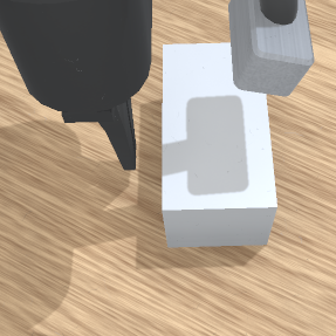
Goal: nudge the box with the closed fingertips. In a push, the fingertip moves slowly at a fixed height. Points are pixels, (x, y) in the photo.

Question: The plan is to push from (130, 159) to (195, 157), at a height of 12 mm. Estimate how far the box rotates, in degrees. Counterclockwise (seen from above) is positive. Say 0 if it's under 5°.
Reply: 0
